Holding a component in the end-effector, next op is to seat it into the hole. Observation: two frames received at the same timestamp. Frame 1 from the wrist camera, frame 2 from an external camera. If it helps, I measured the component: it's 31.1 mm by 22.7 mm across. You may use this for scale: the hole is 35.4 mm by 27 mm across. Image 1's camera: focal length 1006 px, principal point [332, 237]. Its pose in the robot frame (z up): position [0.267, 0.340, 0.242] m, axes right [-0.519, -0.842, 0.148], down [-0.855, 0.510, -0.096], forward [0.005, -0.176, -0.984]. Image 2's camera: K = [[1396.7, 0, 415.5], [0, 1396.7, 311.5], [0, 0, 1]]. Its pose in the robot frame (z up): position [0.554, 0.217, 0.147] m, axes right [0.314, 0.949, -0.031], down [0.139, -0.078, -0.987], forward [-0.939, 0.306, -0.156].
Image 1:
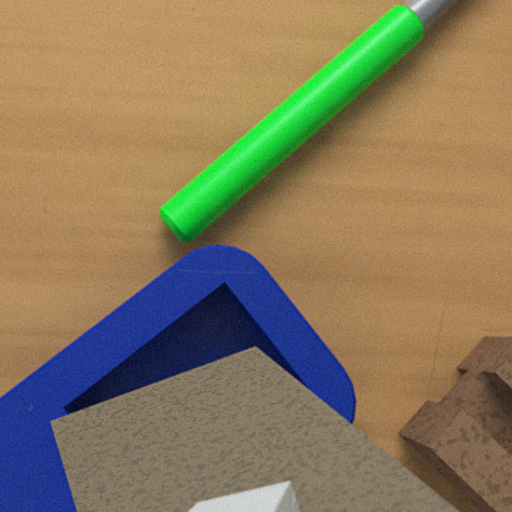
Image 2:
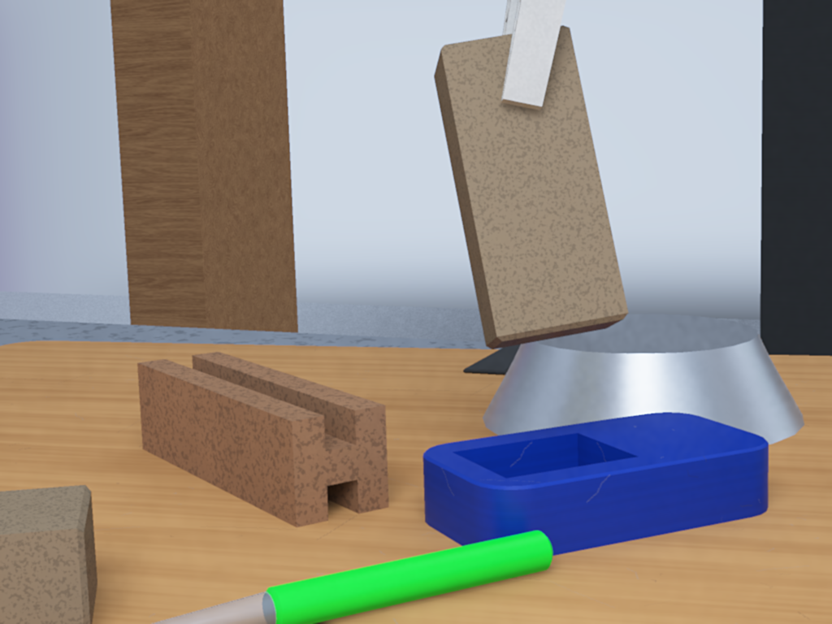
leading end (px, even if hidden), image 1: [176, 450]
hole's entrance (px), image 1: [192, 403]
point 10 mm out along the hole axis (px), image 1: [193, 407]
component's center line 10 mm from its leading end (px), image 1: [191, 473]
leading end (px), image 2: [556, 334]
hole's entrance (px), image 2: [544, 454]
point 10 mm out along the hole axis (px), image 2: [543, 413]
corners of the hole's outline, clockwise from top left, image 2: [451, 452], [577, 432], [638, 456], [506, 478]
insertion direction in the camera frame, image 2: [0.03, 0.99, 0.16]
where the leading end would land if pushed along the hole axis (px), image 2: [557, 449]
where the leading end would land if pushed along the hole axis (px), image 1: [177, 432]
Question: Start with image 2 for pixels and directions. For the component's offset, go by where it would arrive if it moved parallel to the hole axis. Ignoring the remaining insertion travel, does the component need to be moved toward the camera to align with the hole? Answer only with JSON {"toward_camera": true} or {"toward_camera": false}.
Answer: {"toward_camera": true}
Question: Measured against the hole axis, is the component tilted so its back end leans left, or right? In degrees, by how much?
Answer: 10° left
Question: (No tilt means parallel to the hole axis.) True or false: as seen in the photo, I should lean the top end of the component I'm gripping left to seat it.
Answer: False
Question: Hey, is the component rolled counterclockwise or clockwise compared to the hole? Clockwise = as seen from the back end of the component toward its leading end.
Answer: clockwise
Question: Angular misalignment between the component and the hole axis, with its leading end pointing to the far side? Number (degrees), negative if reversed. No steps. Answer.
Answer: -14
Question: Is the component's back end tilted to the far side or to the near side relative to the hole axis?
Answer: far side
